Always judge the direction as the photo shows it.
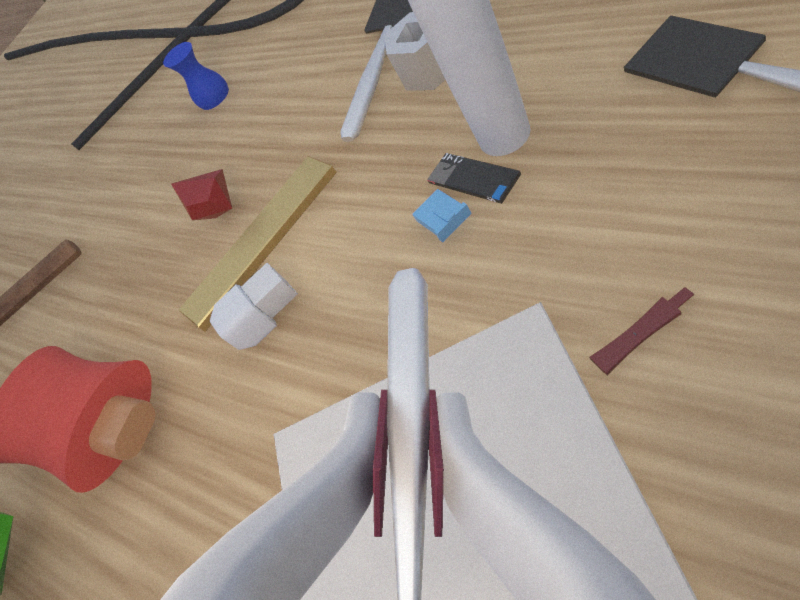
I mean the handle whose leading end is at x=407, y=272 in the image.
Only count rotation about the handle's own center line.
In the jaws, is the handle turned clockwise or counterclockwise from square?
Counterclockwise
